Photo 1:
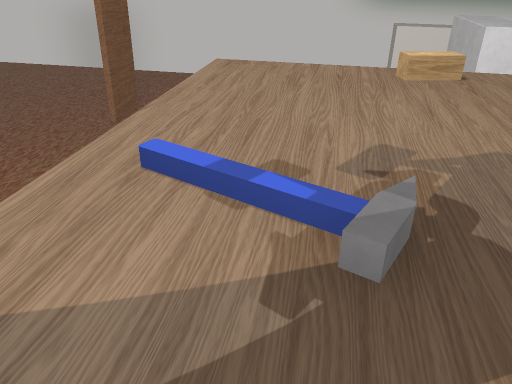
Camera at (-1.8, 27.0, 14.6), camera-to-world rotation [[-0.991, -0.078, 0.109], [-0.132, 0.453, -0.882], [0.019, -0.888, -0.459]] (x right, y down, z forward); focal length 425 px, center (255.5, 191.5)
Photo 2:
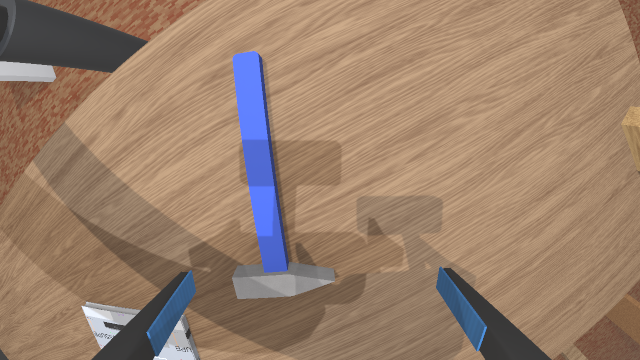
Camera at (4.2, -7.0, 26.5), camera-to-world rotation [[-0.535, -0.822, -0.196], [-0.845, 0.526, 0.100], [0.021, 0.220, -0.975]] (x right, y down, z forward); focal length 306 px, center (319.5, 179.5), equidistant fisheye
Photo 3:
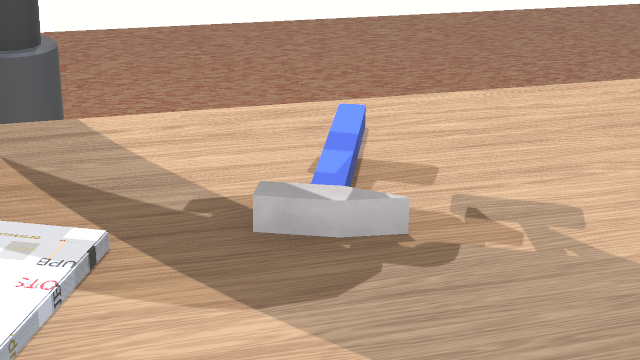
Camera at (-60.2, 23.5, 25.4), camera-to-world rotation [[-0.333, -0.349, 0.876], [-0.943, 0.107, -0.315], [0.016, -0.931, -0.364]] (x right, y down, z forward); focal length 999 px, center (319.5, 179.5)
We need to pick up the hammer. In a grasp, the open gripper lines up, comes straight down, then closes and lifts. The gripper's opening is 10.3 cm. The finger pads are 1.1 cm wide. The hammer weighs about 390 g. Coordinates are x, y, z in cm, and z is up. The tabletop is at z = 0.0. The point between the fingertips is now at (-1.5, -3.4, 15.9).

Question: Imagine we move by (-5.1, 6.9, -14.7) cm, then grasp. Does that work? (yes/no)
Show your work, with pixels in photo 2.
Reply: Open fingertips: (229, 272) and (337, 272)
Their height above the table: 1.2 cm
Way in: clear.
The fingers overlap it by 1.2 cm from their tips.
Width at the pads: 9.5 cm
Once gripped, the pads press on it head-on.
Weight: about 390 g
Center of mass: (273, 268), 0.9 cm horizontally from the middle of where it's gripped
The pads can hold that.
Answer: yes

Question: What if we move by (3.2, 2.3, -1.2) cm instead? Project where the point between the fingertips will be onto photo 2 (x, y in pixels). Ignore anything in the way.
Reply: (231, 238)
